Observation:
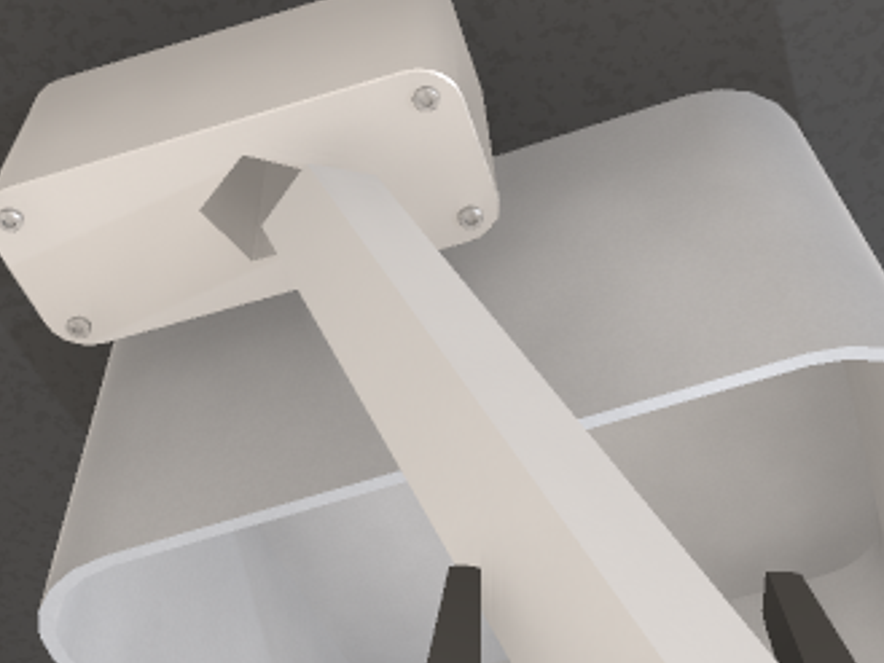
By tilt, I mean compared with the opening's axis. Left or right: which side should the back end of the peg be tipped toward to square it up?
Left
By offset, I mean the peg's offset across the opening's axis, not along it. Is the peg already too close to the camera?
Yes
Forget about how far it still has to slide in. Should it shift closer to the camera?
No
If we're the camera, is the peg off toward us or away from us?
toward us
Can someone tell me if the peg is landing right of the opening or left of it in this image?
It's landing right of it.
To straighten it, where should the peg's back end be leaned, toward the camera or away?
It should be leaned away from the camera.
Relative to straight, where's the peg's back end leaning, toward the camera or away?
It's leaning toward the camera.
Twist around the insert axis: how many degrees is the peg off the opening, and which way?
4.3°, clockwise
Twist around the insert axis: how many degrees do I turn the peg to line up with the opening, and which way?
4.3°, counterclockwise
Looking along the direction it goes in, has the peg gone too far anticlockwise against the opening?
No
